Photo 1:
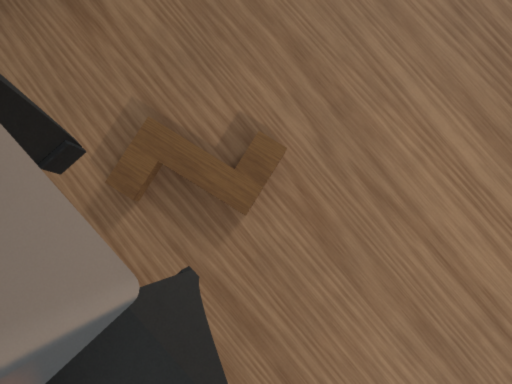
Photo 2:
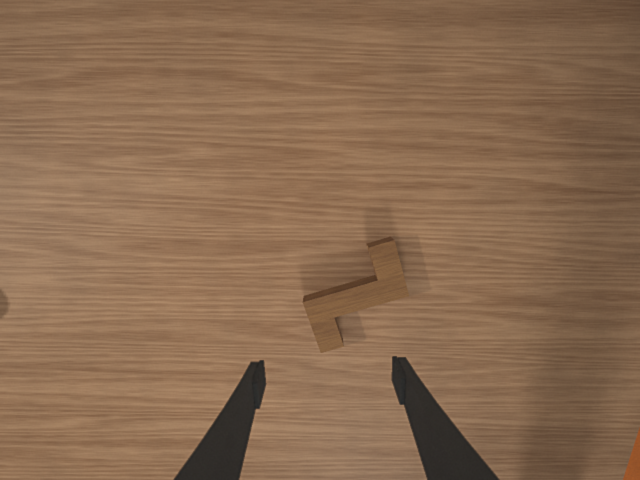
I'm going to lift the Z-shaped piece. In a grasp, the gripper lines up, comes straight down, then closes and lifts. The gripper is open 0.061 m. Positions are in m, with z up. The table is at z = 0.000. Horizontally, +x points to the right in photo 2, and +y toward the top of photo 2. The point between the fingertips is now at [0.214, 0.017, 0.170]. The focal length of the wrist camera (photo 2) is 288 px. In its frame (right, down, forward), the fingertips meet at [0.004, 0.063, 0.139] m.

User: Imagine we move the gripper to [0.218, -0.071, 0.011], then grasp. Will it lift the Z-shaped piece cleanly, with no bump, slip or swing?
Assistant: Yes.

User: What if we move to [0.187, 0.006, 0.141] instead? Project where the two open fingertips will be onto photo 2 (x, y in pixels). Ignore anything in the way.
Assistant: [228, 354] and [332, 351]

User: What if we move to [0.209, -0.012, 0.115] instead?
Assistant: [274, 354] and [362, 352]

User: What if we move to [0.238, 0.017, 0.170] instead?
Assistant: [313, 372] and [440, 368]

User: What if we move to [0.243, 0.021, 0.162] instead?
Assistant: [324, 355] and [445, 351]

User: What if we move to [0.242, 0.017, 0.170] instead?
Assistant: [321, 372] and [448, 368]

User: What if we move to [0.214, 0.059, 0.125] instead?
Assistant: [275, 260] and [377, 256]

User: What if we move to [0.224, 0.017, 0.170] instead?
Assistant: [286, 372] and [412, 368]

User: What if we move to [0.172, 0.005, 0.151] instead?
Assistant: [197, 368] and [306, 364]
